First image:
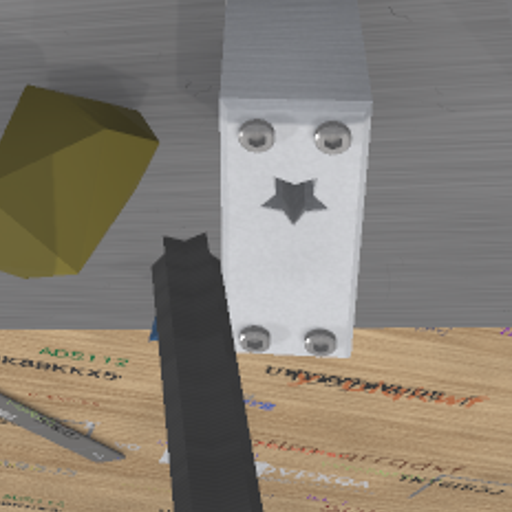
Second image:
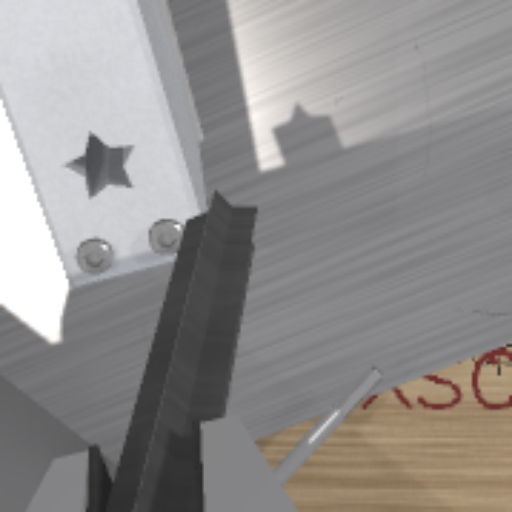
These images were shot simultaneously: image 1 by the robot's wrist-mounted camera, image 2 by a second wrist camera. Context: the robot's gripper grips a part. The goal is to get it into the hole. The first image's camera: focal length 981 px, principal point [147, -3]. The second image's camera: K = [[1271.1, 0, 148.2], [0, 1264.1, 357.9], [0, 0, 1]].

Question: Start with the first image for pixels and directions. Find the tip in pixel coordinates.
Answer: [185, 254]
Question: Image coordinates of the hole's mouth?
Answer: [294, 199]
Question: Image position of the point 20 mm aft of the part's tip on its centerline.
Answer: [201, 376]
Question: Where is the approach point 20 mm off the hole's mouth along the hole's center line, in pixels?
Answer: [298, 300]
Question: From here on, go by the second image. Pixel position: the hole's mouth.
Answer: [102, 166]
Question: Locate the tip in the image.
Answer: [225, 223]
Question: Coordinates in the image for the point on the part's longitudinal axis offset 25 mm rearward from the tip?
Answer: [202, 323]
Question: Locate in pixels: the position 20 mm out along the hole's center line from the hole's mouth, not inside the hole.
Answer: [99, 228]
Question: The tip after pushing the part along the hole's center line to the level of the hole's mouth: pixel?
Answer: [217, 170]
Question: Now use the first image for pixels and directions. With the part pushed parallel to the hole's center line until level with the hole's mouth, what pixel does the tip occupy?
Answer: [193, 171]
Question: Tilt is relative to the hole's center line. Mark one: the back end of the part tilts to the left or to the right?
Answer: right
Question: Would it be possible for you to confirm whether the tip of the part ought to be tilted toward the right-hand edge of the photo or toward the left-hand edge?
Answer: It ought to be tilted toward the right-hand edge.
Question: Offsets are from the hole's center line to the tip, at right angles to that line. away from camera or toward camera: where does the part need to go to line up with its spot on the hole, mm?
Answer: away from camera, 4.8 mm
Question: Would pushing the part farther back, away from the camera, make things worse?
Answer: No
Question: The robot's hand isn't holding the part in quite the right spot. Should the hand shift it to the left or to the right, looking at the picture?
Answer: It should shift it to the right.
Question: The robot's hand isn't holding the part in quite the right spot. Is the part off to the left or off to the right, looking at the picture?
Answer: It's off to the left.
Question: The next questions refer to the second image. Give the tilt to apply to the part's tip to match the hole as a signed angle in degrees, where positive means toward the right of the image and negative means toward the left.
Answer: -10°
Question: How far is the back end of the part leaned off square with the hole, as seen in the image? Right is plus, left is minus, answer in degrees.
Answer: -10°
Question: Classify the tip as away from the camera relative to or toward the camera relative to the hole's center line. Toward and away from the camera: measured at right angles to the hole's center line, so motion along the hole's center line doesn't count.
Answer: Away
